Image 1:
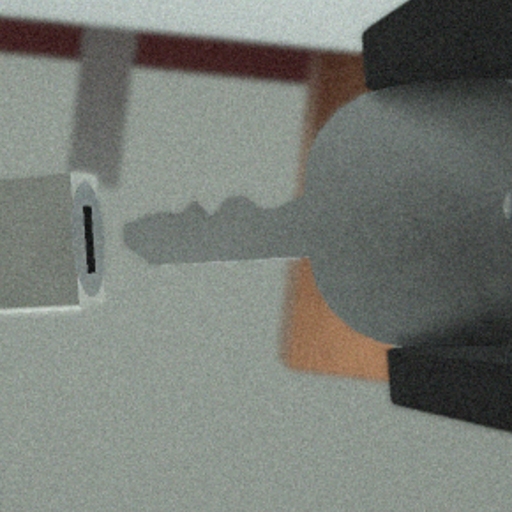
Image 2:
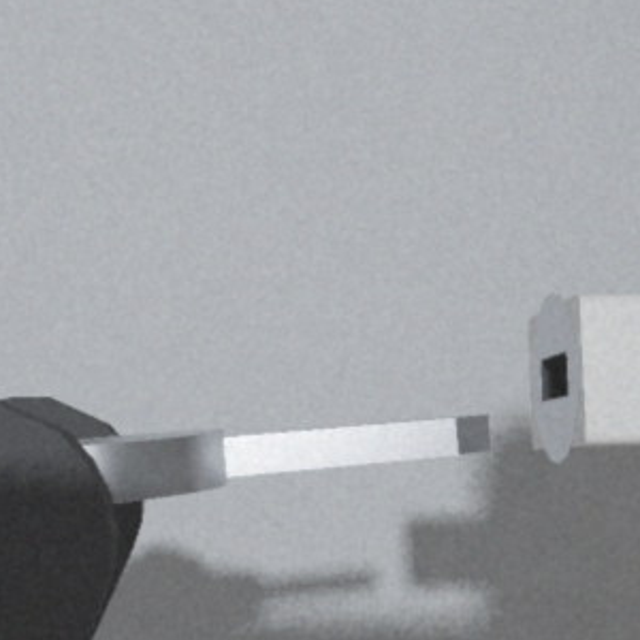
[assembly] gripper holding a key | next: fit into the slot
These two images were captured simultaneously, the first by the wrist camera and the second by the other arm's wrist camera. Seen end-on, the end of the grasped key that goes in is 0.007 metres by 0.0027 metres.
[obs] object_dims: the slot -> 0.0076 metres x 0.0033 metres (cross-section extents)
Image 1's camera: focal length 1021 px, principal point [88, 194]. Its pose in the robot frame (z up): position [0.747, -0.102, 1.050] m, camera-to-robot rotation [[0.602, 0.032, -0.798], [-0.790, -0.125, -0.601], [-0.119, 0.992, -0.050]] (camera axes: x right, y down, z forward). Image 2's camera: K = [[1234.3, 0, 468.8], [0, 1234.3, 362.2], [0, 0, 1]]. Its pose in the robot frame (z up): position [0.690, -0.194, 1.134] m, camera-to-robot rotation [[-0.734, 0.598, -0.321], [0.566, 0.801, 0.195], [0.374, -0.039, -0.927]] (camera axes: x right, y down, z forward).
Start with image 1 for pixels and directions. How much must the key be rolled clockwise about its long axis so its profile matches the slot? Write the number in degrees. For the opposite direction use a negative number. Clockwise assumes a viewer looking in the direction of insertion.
-3
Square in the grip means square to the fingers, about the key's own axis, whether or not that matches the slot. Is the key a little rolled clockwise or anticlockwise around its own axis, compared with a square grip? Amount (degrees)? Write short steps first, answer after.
Across its tip, its midline runs from [126, 225] to [127, 244]
Square in the fingers, that would run from [126, 225] to [127, 244]
So it's rolled about 0°
Final answer: 0°
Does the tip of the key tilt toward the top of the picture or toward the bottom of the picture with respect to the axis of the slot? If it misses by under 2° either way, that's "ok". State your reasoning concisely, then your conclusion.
Tip at [126, 234]
30 mm back along its center line: [419, 215]
If it were straight, that would be at [419, 214]
The difference has a component of 0.9 px toward the bottom of the picture
At about 10.17 px/mm, that's 0.9 / 10.17 = 0.1 mm
Its rear end leans asin(0.1 / 30) = 0° that way
Final answer: ok
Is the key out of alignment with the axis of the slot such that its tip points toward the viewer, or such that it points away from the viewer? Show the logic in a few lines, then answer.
If it were straight, the key would be seen about 76° from end-on
It's seen about 73° from end-on
Its rear end leans 76 - 73 = 3° toward the viewer, so its tip points away from the viewer
Final answer: away
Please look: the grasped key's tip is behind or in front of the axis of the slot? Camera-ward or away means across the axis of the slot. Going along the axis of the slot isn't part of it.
in front
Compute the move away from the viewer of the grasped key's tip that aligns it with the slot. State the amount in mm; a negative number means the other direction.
4.0
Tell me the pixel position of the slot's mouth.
[89, 239]
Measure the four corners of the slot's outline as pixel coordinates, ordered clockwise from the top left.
[82, 205], [90, 205], [95, 272], [87, 273]
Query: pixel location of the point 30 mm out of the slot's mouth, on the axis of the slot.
[363, 220]
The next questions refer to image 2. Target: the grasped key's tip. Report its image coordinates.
[486, 431]
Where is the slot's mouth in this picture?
[554, 377]
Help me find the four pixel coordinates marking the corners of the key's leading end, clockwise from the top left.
[482, 414], [488, 414], [491, 450], [484, 449]
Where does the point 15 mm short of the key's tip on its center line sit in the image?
[285, 449]
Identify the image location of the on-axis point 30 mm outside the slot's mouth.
[147, 387]
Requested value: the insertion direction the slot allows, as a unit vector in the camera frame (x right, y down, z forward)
[0.98, -0.02, 0.20]
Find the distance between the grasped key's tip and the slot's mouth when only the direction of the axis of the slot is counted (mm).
5.4 mm
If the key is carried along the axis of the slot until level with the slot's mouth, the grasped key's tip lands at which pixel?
[556, 429]
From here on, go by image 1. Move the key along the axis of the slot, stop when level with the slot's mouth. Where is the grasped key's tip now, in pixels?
[78, 238]
